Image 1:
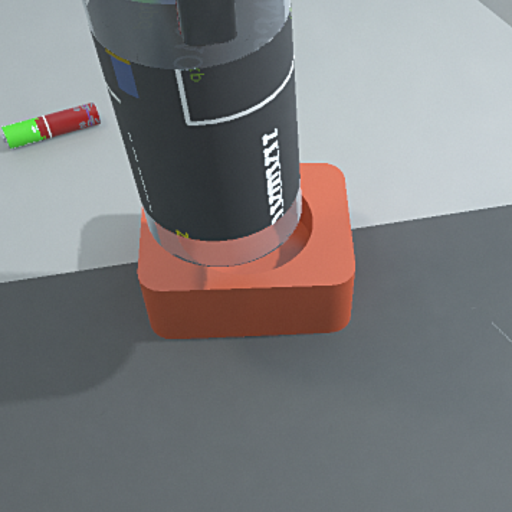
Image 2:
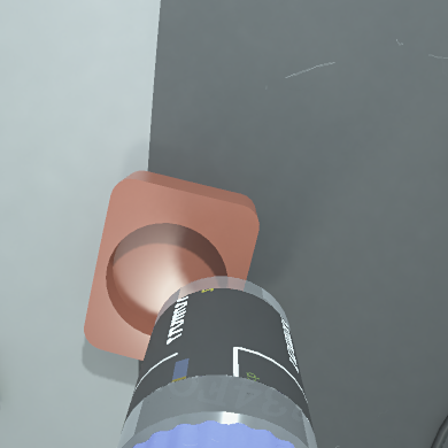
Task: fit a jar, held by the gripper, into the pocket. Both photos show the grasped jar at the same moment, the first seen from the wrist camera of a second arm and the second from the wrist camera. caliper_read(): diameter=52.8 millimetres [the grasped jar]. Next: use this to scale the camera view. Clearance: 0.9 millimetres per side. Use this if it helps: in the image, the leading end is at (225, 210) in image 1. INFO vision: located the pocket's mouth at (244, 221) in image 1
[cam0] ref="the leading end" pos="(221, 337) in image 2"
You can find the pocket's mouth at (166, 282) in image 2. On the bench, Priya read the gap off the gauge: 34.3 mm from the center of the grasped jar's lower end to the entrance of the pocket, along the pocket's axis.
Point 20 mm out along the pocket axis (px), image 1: (242, 184)
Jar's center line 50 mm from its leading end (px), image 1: (204, 90)
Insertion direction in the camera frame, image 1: [-0.06, 0.54, 0.84]
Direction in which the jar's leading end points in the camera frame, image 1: [-0.01, 0.53, 0.85]
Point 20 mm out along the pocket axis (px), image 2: (161, 297)
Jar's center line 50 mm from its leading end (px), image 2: (219, 404)
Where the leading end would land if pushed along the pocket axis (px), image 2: (222, 307)
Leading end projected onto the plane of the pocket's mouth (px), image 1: (231, 274)

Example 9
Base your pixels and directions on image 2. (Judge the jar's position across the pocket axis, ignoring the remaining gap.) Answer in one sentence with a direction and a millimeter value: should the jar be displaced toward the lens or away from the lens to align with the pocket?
It should be displaced 6.8 mm toward the lens.

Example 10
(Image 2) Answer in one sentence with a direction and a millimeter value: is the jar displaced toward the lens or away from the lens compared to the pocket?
It is displaced 6.8 mm away from the lens.

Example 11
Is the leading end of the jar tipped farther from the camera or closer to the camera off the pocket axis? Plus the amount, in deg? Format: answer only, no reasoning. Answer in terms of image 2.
Closer, 3 degrees

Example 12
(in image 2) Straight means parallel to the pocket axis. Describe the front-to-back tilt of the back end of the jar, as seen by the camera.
Leaning away from the camera

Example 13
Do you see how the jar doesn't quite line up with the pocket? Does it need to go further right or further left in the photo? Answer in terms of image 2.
It needs to go further left.

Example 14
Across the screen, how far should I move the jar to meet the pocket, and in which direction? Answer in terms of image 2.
26.5 mm to the left

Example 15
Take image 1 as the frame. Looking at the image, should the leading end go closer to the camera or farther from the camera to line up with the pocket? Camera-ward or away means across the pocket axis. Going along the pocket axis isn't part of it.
Farther

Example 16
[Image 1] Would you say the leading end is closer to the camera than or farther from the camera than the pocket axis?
Closer

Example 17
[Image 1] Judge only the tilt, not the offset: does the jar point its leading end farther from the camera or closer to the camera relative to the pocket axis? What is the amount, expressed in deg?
0 degrees
